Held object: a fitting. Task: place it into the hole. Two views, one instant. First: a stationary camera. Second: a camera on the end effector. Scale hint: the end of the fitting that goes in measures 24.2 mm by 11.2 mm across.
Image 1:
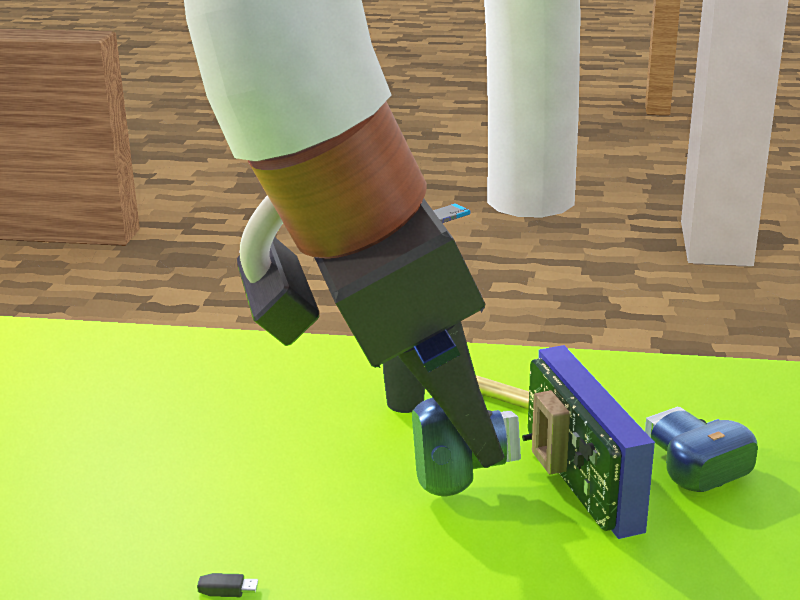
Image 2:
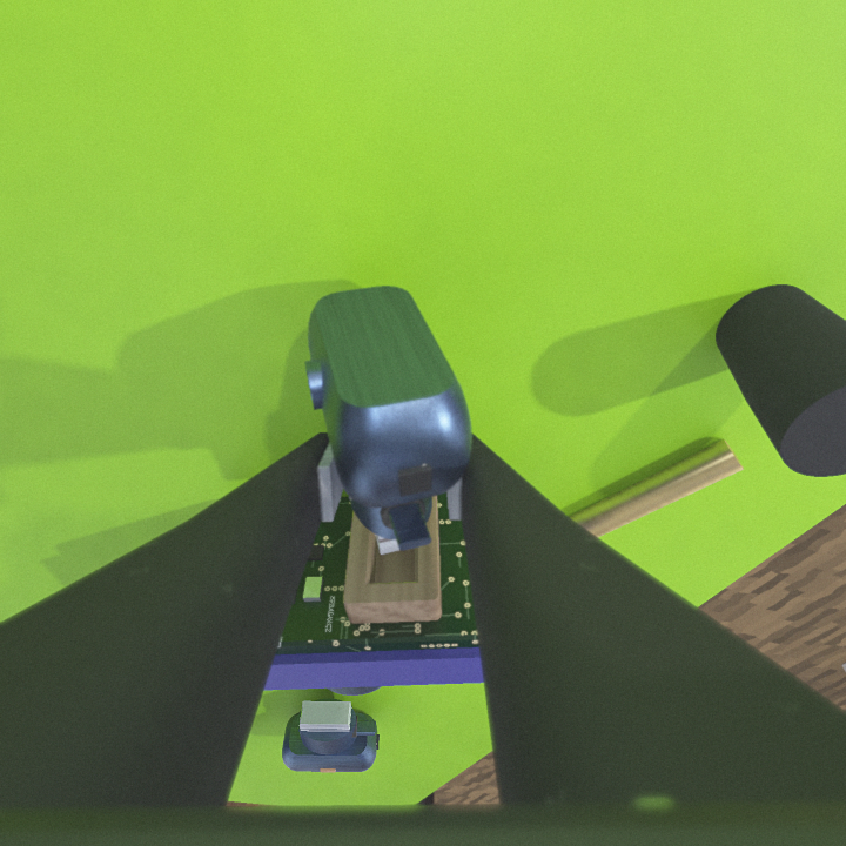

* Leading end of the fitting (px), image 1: x=516, y=435
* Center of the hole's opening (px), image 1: x=541, y=434
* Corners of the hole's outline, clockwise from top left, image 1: x=538, y=408, x=547, y=420, x=545, y=459, x=536, y=447
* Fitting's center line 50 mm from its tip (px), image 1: x=425, y=448
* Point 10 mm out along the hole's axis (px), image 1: x=524, y=437
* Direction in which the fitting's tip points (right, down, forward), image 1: [0.97, -0.12, 0.21]
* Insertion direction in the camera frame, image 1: [0.95, -0.15, 0.27]
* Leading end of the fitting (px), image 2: x=391, y=513
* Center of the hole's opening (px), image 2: x=393, y=540
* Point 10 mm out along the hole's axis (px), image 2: x=389, y=518
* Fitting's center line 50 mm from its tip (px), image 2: x=379, y=353
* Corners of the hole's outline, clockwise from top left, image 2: x=374, y=506, x=415, y=504, x=414, y=579, x=369, y=581
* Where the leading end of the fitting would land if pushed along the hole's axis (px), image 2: x=397, y=545
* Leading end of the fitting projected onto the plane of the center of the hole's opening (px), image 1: x=541, y=430

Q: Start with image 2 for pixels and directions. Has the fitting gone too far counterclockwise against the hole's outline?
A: Yes

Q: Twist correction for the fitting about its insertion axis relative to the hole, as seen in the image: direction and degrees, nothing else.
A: clockwise 16°

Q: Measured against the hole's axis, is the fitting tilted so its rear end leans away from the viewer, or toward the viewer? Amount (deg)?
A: Toward, 1°

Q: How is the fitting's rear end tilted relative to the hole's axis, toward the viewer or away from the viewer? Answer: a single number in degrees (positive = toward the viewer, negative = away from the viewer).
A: +1

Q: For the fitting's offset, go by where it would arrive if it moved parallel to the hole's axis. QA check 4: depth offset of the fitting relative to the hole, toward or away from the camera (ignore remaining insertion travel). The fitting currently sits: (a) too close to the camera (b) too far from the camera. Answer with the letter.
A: a

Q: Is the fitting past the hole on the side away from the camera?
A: No

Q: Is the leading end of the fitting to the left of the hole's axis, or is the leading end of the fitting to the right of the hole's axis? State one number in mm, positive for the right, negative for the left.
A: +0.8

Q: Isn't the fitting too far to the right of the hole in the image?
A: Yes

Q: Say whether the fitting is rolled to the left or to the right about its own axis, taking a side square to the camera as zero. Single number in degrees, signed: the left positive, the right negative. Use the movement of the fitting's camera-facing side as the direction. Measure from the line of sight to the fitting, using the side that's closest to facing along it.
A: -10

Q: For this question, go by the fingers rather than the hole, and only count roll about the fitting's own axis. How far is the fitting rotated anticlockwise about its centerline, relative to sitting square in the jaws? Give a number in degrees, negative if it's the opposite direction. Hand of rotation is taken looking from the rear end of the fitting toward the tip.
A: +16

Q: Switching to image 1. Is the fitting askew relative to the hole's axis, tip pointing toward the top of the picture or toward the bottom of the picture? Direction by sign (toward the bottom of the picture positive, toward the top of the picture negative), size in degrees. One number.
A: +2

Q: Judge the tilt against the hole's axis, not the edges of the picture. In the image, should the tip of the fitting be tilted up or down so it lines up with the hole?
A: up
